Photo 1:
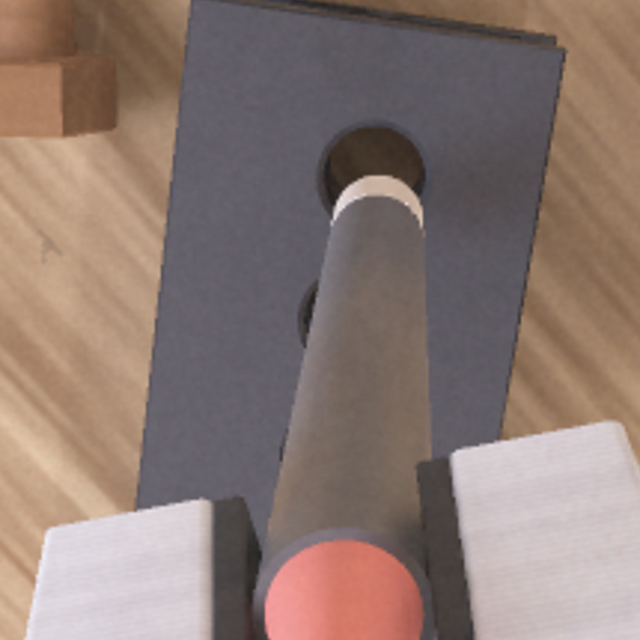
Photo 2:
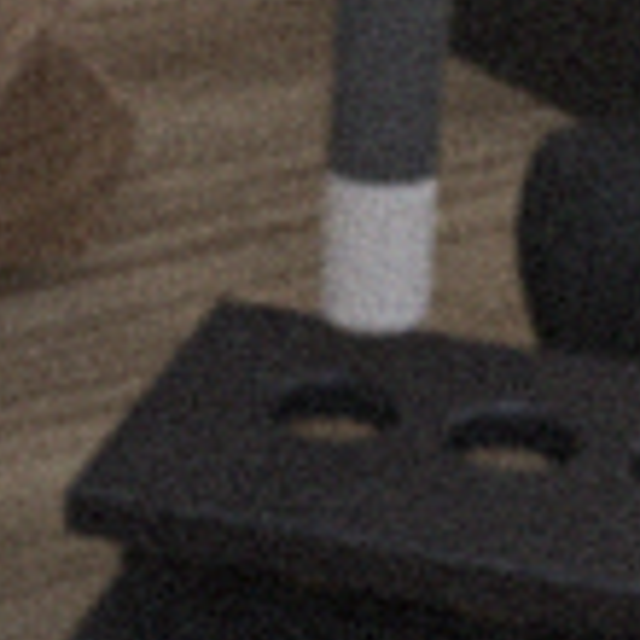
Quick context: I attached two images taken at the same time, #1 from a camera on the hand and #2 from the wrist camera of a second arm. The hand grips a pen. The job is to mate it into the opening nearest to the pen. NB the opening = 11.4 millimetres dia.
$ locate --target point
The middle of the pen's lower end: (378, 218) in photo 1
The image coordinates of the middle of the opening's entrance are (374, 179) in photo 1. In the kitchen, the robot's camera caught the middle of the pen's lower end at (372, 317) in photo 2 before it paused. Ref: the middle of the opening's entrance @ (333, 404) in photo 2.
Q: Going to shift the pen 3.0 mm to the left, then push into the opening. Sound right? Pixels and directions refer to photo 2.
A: Yes. It's already straight, so go ahead.
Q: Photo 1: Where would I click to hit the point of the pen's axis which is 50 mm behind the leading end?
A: (369, 319)
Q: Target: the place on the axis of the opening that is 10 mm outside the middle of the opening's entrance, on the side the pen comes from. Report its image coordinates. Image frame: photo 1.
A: (372, 193)
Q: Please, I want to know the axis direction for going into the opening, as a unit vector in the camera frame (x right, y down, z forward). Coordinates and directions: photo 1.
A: [0.02, -0.34, 0.94]
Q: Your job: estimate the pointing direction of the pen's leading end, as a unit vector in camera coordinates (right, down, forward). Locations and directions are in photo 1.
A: [0.02, -0.34, 0.94]
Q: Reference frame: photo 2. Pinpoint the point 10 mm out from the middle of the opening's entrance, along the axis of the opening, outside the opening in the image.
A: (339, 301)
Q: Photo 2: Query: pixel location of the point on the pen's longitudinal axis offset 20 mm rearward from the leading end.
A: (386, 99)
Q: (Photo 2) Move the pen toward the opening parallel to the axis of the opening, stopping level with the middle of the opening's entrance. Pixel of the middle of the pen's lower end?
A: (367, 405)
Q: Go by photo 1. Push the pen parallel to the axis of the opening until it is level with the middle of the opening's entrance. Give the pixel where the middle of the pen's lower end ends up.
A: (379, 205)
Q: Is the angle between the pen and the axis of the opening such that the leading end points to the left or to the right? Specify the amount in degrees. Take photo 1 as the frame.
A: 0 degrees
